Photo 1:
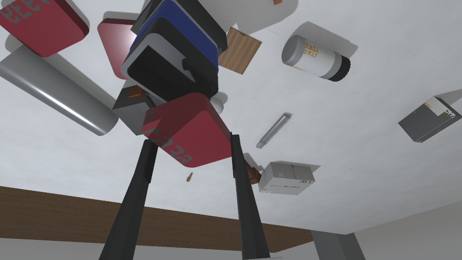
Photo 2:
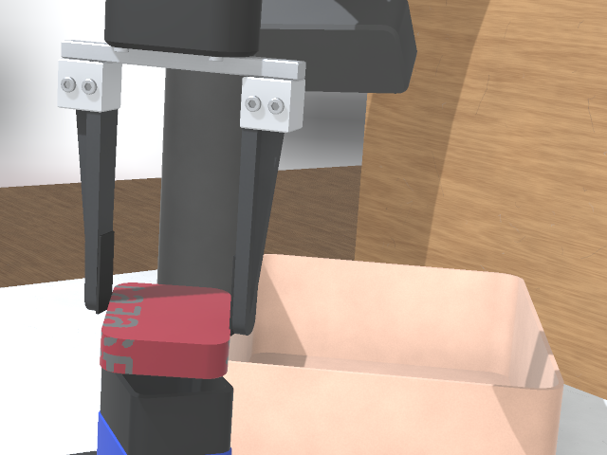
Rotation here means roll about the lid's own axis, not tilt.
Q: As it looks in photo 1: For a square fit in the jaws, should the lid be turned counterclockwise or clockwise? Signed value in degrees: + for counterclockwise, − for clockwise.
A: -21

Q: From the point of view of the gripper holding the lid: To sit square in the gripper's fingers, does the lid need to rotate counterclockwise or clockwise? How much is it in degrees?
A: Clockwise, 21°

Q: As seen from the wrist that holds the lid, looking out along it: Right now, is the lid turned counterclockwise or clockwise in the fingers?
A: Counterclockwise

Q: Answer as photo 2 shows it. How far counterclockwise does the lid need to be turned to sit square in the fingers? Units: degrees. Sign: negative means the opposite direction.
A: -21
